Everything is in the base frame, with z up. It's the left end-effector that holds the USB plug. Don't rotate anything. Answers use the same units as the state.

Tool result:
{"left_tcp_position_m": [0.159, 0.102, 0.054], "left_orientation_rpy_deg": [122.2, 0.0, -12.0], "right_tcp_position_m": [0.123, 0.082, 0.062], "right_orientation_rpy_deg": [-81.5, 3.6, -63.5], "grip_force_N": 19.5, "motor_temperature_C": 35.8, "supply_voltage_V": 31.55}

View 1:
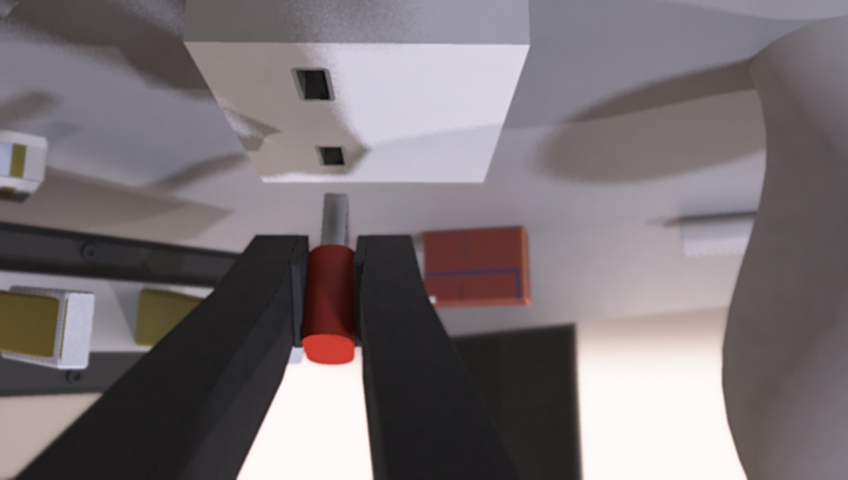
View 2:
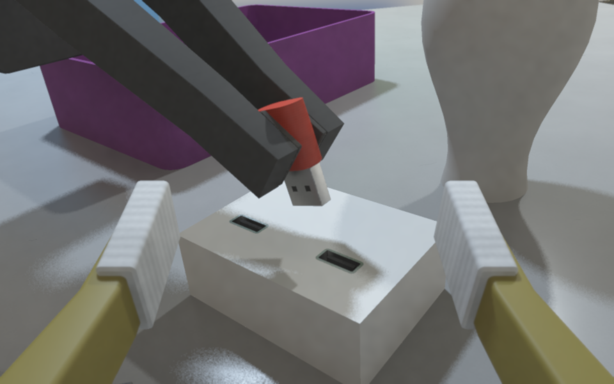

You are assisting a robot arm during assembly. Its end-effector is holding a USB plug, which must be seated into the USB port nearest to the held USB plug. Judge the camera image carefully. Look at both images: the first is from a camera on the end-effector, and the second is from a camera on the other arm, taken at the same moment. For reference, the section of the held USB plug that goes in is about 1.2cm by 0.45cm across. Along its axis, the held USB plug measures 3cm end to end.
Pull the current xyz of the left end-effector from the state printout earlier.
[0.159, 0.102, 0.054]
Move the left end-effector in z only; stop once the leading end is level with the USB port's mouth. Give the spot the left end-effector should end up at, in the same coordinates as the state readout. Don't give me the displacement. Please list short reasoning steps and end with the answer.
Now at [0.159, 0.102, 0.054]
Move by [0.000, 0.000, -0.015]
x: 0.159 + 0.000 = 0.159
y: 0.102 + 0.000 = 0.102
z: 0.054 - 0.015 = 0.039
Answer: [0.159, 0.102, 0.039]
